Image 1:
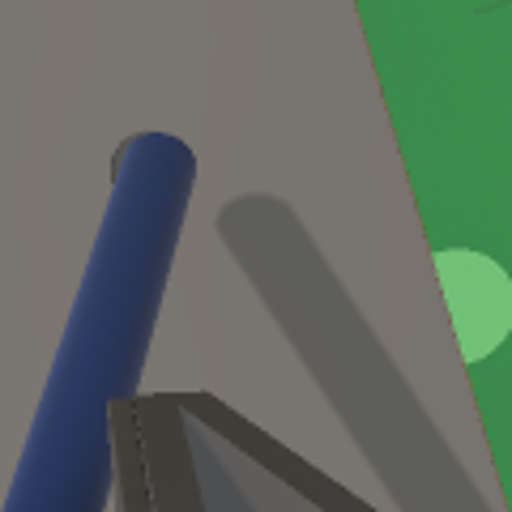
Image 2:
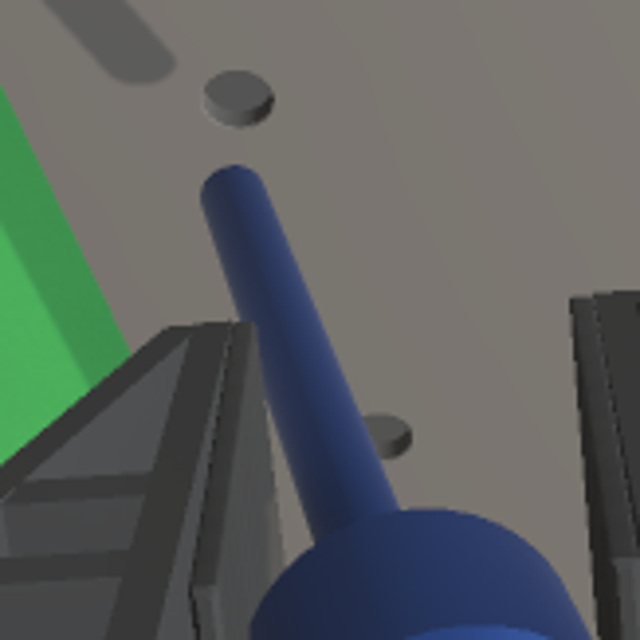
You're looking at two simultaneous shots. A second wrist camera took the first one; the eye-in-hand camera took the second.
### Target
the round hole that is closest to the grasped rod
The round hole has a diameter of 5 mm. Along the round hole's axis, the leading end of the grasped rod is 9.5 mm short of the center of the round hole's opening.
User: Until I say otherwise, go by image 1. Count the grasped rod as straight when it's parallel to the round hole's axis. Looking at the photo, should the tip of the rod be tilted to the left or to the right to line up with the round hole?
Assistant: To the left.
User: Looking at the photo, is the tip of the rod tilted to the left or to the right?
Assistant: To the right.
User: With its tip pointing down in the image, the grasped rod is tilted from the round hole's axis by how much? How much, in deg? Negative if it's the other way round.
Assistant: -19
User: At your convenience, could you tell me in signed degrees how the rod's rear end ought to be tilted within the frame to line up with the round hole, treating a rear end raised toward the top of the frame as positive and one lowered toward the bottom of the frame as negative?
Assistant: +19°
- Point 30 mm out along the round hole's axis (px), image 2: (218, 403)
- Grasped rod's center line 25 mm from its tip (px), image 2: (289, 347)
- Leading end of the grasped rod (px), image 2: (233, 197)
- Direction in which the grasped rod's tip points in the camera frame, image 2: [-0.15, -0.22, 0.96]
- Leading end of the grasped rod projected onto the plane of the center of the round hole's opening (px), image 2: (238, 111)
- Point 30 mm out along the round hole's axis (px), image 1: (185, 215)
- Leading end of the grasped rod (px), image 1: (159, 166)
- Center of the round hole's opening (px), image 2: (237, 100)
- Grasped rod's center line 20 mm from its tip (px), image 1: (114, 313)
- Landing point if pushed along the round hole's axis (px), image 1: (150, 155)
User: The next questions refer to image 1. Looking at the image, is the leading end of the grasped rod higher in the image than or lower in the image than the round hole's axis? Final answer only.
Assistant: Higher
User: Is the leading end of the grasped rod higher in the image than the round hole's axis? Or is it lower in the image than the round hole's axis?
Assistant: Higher
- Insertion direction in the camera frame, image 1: [0.08, 0.00, 1.00]
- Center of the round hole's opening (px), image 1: (151, 171)
